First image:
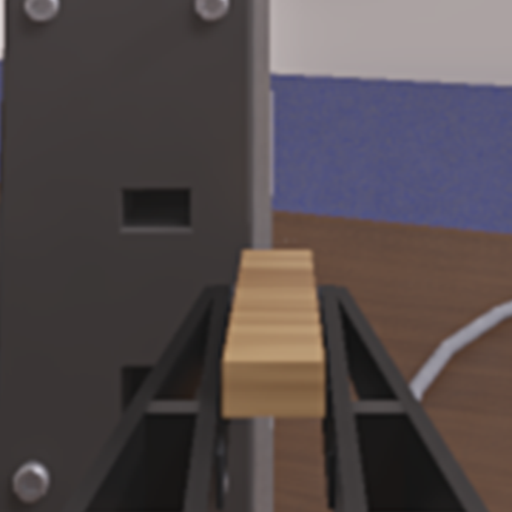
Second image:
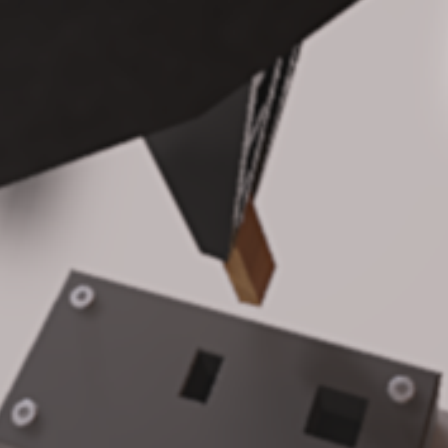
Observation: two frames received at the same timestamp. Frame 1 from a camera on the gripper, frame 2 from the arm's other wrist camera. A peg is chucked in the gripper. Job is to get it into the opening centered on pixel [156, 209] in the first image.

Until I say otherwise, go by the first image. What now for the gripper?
Tilt the peg's rear end 6° further from the camera, pivoting on its tip. Shift the peg 16.6 mm to the left and 2.1 mm nearer to the camera. Then slide it straight in.
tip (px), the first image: (277, 267)
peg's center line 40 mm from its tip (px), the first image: (274, 361)
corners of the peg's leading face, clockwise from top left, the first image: (243, 249), (310, 249), (310, 285), (243, 285)
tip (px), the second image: (258, 284)
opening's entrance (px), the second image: (202, 375)
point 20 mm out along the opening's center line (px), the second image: (183, 322)
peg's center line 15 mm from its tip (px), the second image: (239, 237)
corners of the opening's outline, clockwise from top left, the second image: (199, 348), (224, 356), (206, 404), (179, 396)
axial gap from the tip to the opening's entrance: 6.9 mm
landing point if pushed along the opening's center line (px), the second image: (262, 303)
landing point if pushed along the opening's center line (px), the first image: (277, 250)
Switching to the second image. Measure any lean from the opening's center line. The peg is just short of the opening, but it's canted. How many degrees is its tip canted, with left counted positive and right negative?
-5°
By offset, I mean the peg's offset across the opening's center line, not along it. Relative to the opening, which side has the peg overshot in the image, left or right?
Right
